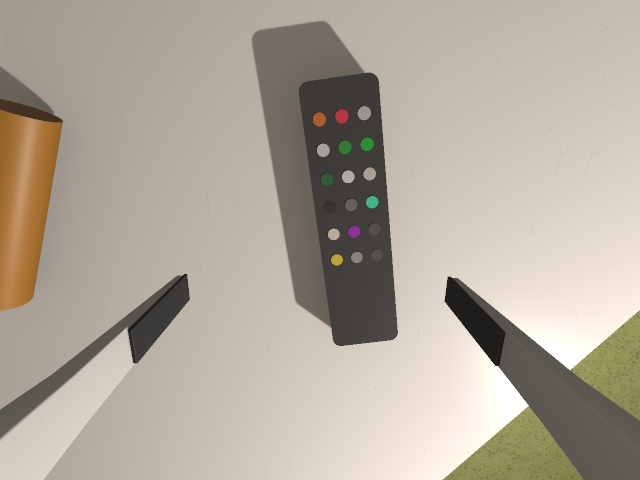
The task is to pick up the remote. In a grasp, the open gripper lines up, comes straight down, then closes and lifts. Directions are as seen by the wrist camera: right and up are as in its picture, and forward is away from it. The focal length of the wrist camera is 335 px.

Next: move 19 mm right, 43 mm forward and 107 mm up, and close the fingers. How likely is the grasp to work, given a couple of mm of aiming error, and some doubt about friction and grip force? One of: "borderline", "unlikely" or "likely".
borderline
